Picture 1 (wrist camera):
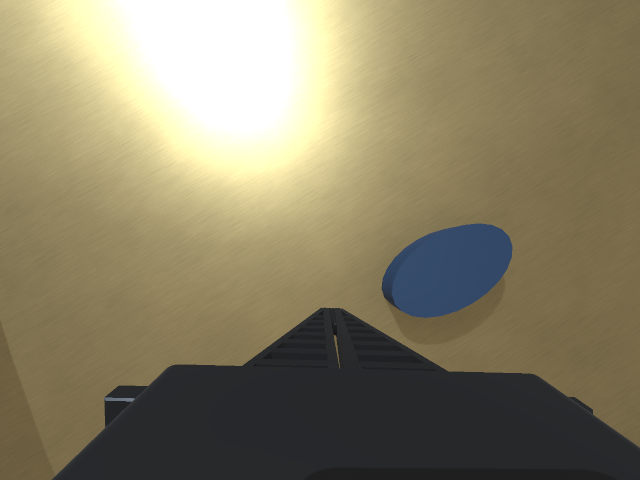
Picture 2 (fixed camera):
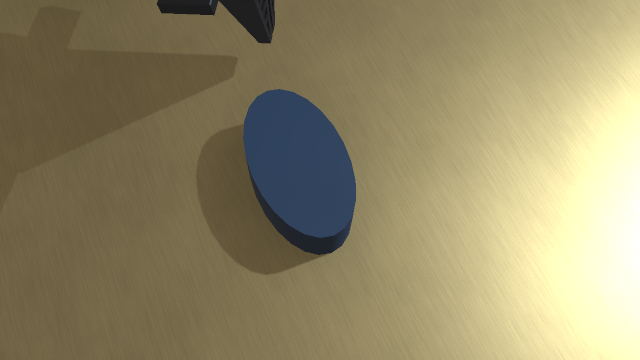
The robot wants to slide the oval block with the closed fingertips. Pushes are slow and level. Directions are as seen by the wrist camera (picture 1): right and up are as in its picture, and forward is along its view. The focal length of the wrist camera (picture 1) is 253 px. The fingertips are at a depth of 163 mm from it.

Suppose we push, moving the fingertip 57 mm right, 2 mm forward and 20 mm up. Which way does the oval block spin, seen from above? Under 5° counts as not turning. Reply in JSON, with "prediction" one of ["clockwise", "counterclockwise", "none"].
{"prediction": "none"}

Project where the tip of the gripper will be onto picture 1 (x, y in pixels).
(418, 281)

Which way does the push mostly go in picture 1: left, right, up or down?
right

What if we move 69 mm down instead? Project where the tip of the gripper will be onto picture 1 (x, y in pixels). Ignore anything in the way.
(331, 420)

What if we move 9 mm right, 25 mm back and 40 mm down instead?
(349, 399)
